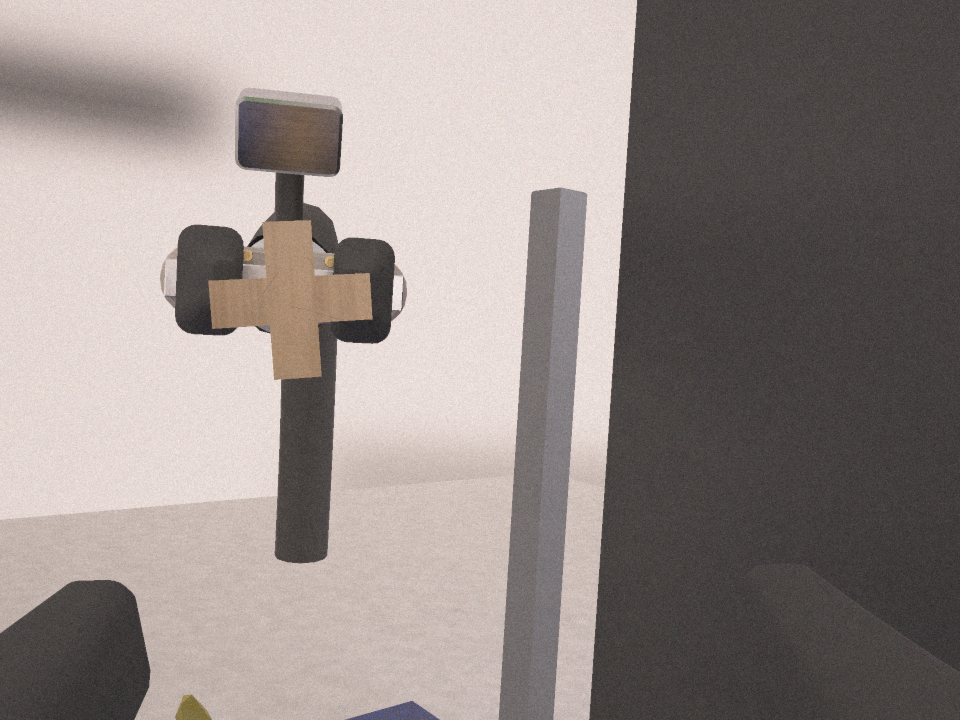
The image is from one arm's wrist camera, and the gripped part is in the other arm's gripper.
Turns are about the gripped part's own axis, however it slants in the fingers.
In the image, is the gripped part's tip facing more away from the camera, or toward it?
toward

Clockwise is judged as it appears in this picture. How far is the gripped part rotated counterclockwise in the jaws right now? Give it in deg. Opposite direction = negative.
7

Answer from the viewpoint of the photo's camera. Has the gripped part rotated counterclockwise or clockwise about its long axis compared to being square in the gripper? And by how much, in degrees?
counterclockwise, 7 degrees
